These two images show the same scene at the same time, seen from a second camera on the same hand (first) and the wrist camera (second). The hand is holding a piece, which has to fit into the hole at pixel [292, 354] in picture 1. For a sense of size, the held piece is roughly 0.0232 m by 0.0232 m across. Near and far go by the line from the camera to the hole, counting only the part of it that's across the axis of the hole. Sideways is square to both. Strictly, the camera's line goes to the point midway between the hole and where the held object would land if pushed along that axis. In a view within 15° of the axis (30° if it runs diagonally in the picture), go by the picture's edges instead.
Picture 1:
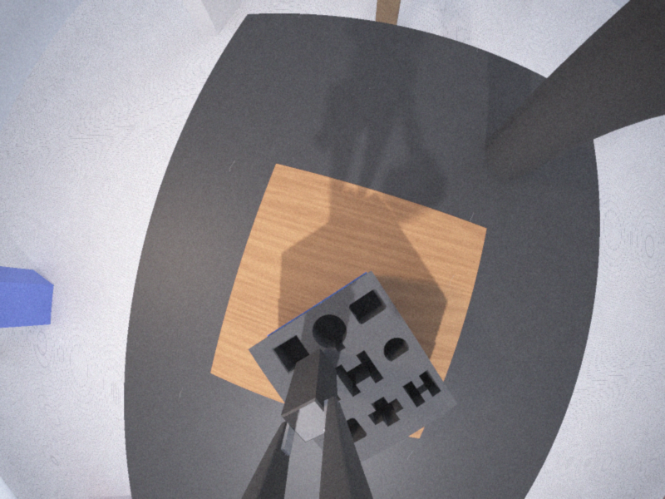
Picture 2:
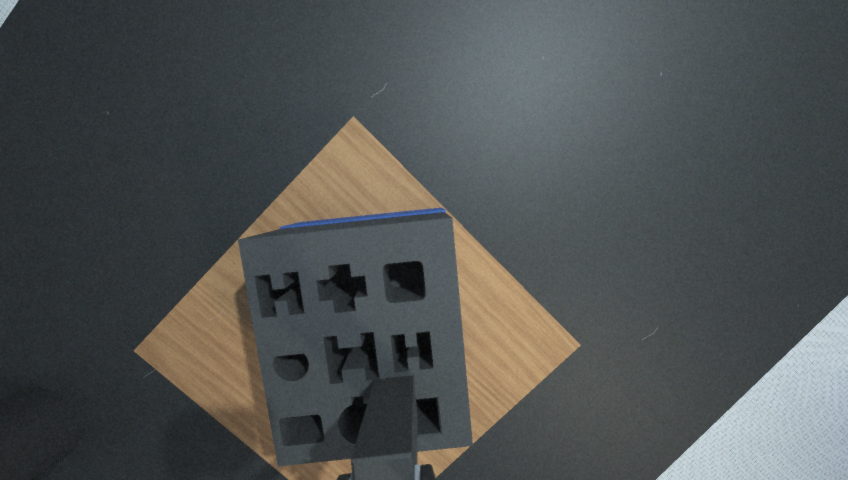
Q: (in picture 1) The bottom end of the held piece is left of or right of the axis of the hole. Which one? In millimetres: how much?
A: 22.0 mm right

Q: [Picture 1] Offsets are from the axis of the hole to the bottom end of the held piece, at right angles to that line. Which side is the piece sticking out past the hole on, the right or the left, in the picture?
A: right

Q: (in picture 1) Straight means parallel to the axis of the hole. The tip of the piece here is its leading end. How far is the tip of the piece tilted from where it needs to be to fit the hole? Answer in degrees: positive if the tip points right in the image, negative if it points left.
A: -6.3°

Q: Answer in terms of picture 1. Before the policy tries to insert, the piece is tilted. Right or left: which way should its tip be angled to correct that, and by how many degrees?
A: Right, 6.3 degrees

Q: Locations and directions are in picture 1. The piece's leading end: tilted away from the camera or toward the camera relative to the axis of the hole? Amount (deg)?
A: 4.5° toward
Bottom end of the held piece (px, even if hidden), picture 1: (316, 366)
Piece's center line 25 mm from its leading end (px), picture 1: (314, 379)
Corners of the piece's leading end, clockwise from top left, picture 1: (298, 362), (319, 349), (334, 369), (313, 381)
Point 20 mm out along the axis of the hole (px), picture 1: (287, 360)
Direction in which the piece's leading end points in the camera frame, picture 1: [-0.02, 0.00, 1.00]
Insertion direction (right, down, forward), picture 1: [0.04, 0.12, 0.99]
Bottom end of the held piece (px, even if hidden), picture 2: (396, 395)
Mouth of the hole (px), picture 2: (419, 418)
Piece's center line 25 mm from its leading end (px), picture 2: (393, 415)
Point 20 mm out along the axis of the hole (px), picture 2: (419, 440)
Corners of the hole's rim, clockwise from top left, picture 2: (398, 402), (436, 398), (440, 433), (402, 437)
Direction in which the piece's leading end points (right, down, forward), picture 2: [-0.02, 0.00, 1.00]
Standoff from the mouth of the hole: 3.1 mm
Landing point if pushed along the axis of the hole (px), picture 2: (396, 392)
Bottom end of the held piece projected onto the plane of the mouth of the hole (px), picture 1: (316, 365)

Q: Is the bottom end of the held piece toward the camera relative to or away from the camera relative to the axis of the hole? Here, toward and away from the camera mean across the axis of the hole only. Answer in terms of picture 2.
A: Toward

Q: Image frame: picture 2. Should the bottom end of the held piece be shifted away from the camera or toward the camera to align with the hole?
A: Away
